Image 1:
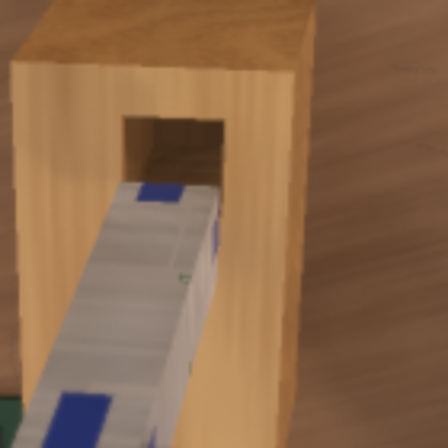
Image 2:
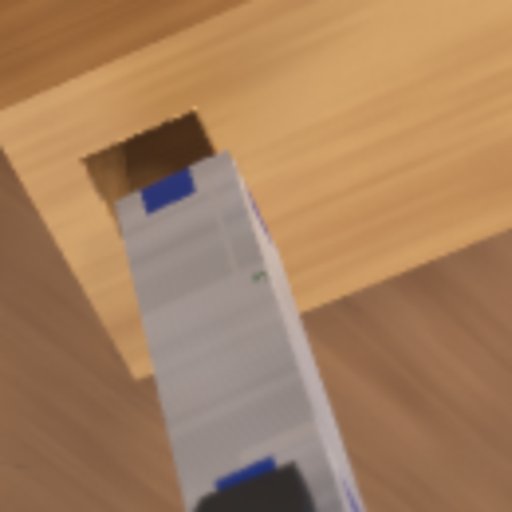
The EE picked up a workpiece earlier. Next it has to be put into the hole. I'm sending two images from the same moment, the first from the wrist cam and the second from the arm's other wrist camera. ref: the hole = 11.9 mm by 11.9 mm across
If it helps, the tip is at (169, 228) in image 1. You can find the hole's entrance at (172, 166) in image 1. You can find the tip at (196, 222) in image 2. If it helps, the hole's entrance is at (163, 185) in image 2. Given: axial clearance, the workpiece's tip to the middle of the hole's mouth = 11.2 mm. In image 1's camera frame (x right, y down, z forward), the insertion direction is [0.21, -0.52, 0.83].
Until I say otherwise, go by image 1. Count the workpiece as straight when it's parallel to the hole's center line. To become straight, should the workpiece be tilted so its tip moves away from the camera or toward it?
It should be tilted so its tip moves away from the camera.

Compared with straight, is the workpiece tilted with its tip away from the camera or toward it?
It's tilted with its tip toward the camera.

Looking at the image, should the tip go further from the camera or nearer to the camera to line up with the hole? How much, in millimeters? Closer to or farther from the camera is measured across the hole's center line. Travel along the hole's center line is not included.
2.5 mm nearer

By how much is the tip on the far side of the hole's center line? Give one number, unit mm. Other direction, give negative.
2.5
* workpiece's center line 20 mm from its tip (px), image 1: (140, 313)
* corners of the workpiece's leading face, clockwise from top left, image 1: (120, 180), (219, 185), (218, 275), (122, 269)
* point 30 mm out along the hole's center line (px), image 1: (131, 268)
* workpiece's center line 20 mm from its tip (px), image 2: (229, 339)
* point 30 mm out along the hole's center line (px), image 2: (184, 362)
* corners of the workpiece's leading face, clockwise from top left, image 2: (113, 200), (227, 147), (275, 244), (165, 295)
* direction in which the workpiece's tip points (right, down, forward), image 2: [-0.17, -0.64, 0.75]
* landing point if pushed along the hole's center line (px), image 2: (187, 162)
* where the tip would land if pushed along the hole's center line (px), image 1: (183, 192)
